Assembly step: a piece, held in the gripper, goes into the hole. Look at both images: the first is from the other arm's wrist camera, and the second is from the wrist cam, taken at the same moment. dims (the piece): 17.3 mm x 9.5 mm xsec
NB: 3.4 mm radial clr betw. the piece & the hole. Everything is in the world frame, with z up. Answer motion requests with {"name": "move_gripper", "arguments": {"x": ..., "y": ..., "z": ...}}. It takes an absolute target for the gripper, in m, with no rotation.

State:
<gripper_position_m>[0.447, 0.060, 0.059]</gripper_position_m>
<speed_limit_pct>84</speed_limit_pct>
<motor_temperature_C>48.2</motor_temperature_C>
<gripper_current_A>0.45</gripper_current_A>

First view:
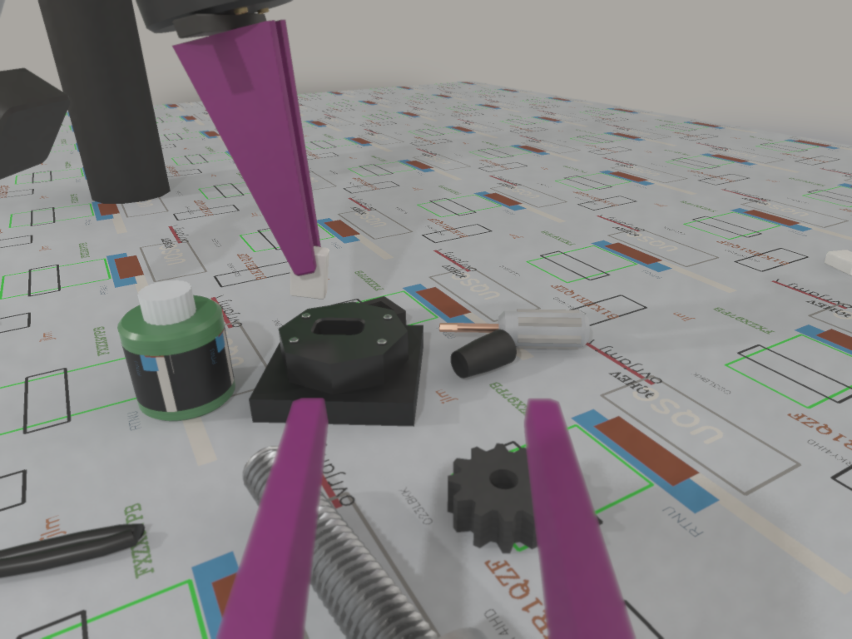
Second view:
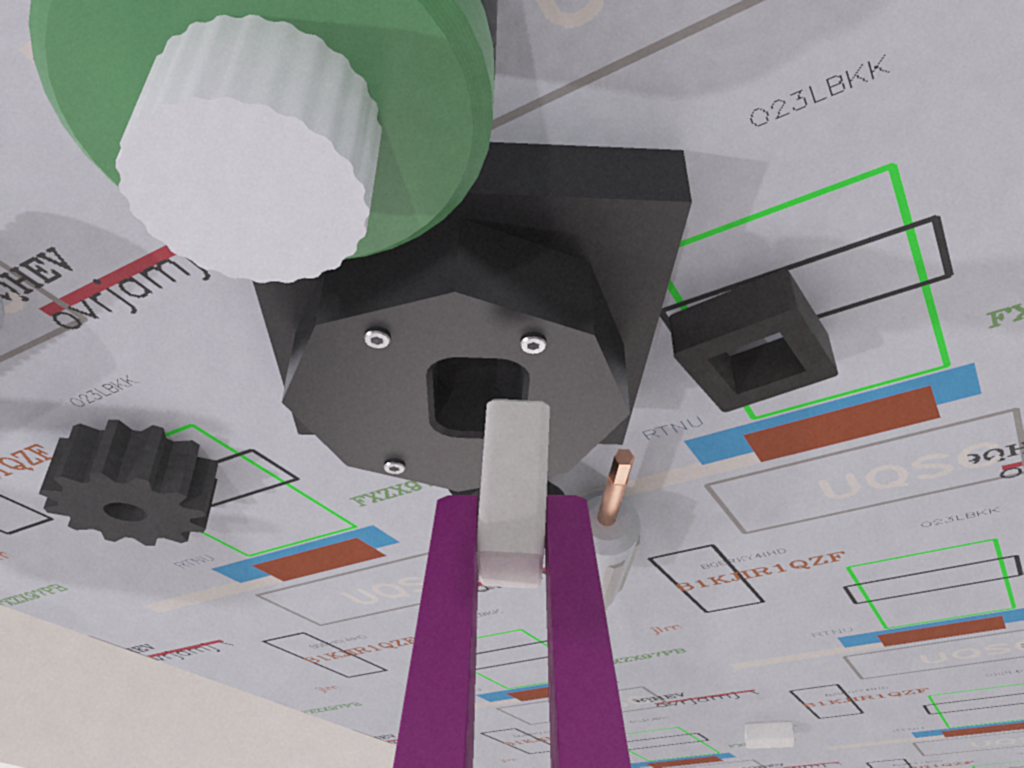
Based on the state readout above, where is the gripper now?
[0.447, 0.060, 0.059]

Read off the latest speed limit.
84%
